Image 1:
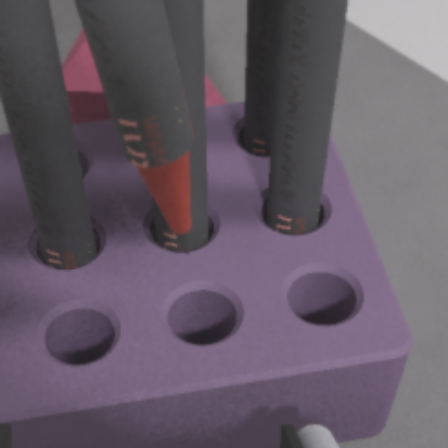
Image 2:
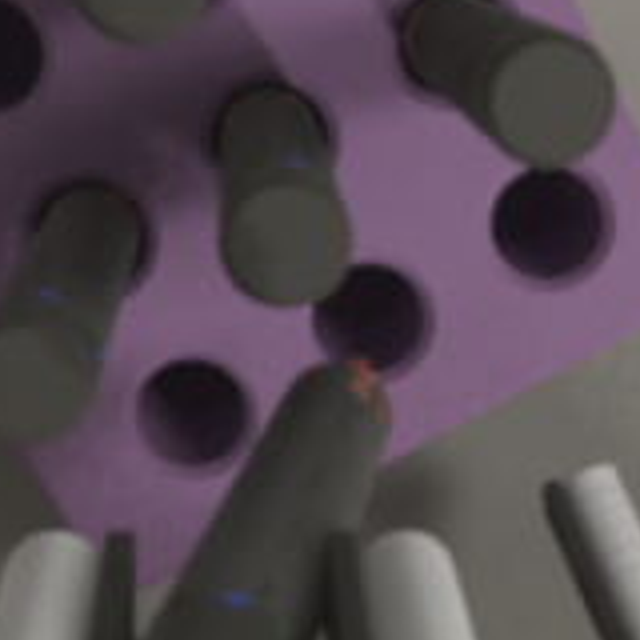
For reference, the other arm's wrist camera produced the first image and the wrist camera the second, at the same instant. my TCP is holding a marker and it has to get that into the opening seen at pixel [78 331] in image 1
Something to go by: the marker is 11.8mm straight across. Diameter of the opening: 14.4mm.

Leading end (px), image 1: [187, 251]
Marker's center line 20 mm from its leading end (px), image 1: [164, 167]
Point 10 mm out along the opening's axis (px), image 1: [71, 301]
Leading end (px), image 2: [360, 361]
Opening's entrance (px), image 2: [190, 415]
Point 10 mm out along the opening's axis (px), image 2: [189, 436]
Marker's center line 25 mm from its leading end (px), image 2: [335, 416]
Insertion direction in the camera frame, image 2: [-0.06, -0.26, 0.96]
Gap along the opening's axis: 18.7 mm
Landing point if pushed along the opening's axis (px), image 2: [351, 327]
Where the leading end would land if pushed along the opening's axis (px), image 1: [191, 313]
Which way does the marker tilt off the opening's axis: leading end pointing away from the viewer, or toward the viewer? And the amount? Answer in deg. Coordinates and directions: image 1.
Toward, 4 degrees
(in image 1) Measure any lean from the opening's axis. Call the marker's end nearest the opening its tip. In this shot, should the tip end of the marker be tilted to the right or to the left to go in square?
It should be tilted to the left.
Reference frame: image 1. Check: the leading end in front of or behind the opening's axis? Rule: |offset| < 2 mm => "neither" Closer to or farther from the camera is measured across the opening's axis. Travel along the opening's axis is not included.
neither
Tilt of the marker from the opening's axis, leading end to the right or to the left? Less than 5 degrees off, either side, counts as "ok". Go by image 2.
Right
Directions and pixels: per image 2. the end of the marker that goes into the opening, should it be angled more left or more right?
left
